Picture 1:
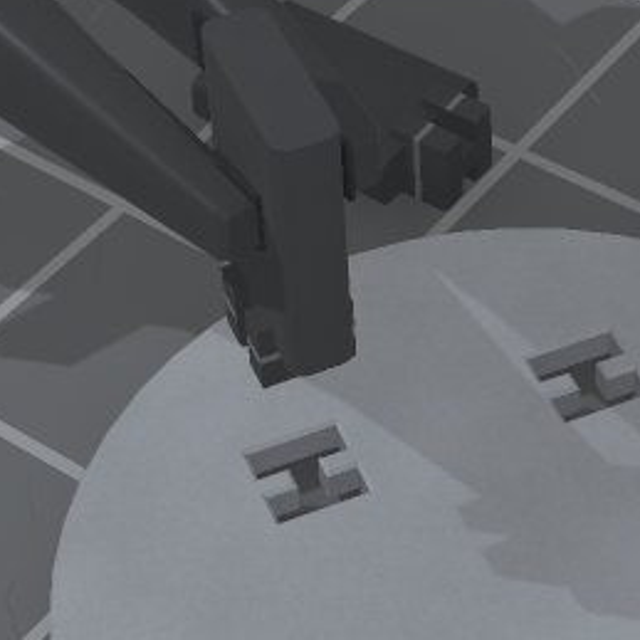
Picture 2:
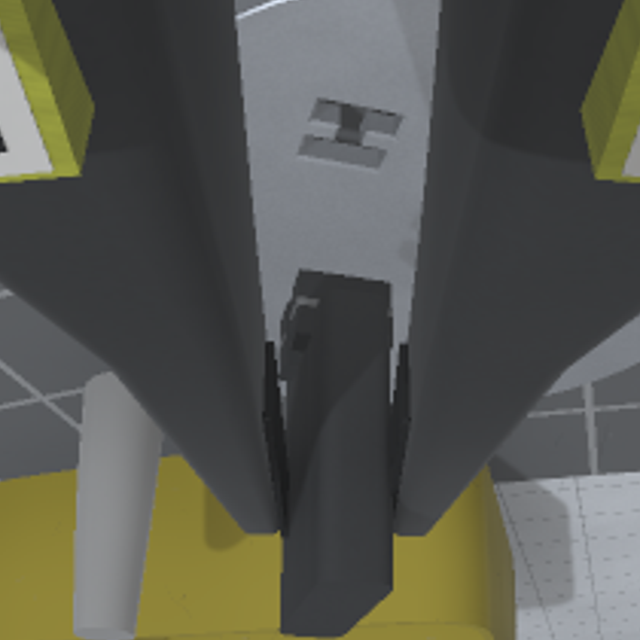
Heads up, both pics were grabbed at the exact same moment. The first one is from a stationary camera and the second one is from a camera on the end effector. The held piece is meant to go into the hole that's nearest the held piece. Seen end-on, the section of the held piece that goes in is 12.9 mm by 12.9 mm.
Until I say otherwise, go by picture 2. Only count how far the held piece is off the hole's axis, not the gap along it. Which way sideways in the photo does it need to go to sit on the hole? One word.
right
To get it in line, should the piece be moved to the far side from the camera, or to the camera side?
To the camera side, 3 mm.
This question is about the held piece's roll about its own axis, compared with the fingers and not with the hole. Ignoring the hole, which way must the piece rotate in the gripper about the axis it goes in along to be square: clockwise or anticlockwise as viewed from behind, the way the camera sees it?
anticlockwise
